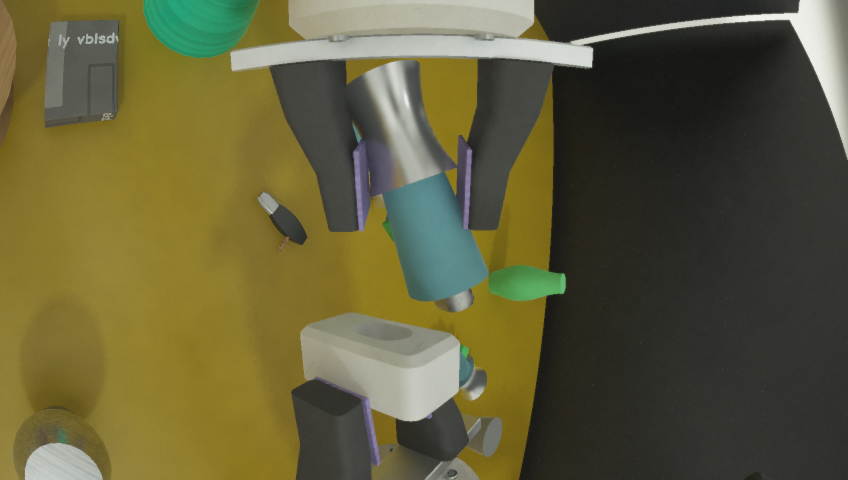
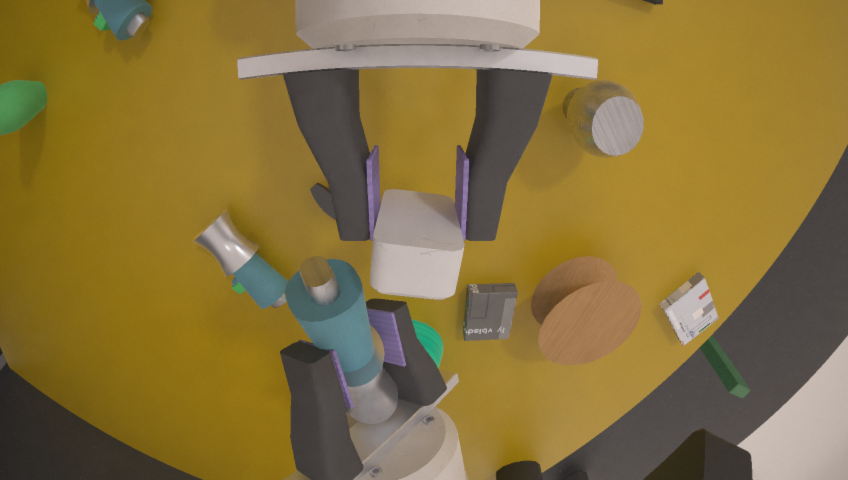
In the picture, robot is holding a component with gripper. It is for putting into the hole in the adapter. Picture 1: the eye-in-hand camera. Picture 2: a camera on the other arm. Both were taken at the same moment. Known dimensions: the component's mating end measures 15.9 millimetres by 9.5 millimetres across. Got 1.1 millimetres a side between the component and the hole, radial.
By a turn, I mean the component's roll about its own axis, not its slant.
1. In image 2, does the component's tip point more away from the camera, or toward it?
toward
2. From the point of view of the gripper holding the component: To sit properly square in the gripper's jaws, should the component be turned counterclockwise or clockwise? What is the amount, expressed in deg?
clockwise, 26°
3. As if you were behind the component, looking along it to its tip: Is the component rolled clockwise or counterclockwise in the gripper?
counterclockwise
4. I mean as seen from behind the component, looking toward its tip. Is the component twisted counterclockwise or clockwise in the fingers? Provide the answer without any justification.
counterclockwise
